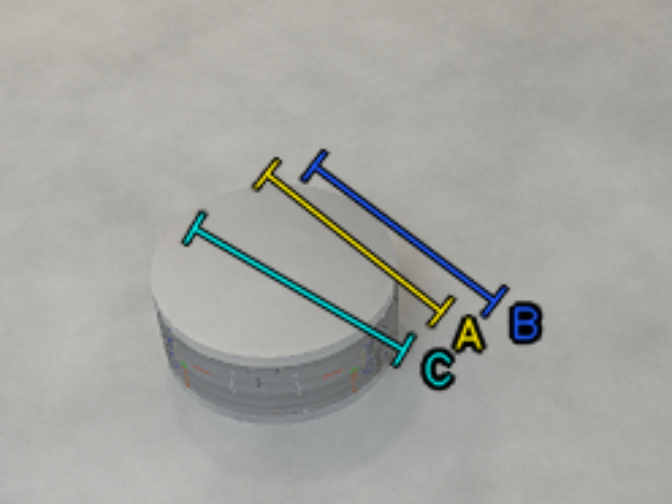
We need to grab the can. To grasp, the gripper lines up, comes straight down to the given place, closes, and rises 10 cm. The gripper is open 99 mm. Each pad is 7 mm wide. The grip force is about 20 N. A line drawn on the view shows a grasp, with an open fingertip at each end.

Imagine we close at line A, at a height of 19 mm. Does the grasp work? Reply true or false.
false
